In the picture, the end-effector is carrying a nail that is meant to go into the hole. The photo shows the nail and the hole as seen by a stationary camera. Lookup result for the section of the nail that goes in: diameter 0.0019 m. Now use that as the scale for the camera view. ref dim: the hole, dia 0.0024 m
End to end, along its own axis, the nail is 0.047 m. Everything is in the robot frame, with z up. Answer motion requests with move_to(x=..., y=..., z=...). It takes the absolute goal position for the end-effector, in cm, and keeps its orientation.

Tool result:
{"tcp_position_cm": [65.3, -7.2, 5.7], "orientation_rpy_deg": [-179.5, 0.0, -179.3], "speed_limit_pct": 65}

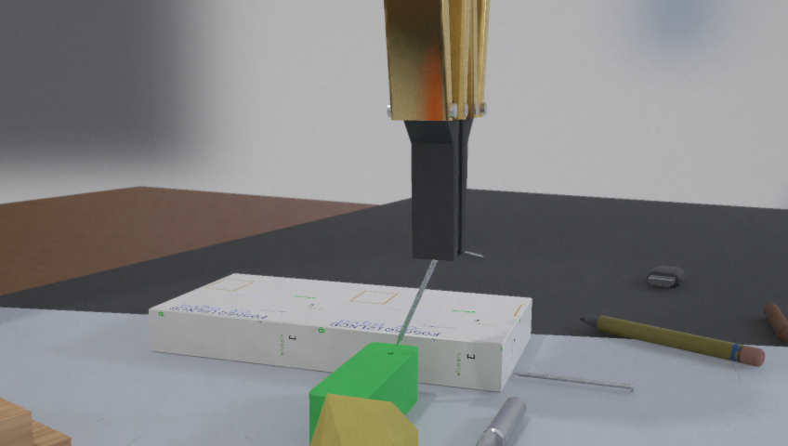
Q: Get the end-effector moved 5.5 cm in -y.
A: move_to(x=65.3, y=-12.7, z=5.7)
